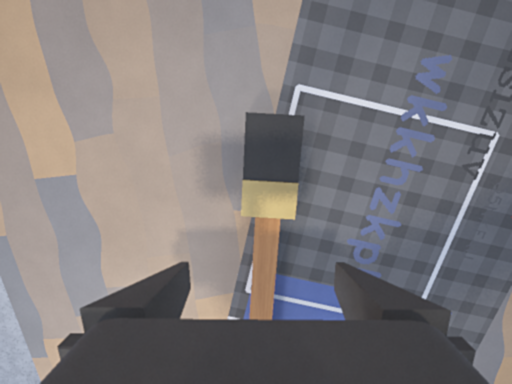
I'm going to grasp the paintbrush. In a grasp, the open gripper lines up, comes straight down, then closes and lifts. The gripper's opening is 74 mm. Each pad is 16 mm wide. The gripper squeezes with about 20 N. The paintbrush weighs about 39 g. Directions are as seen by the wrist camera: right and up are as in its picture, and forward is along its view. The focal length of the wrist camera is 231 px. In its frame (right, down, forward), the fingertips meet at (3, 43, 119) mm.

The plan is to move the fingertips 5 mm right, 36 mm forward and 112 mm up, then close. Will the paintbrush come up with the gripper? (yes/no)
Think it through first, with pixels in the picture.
Open fingertips: (213, 89) and (323, 87)
Their height above the table: 4 mm
Way in: clear.
Between the pads: nothing. They close 8 mm to the side of it.
Answer: no

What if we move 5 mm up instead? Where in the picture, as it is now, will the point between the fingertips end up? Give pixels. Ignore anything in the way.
(261, 266)

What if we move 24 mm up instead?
(261, 228)

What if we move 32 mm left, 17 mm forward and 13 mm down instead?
(207, 287)

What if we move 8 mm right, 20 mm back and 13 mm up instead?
(280, 262)

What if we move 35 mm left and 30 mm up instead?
(194, 216)

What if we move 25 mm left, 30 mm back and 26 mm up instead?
(197, 234)
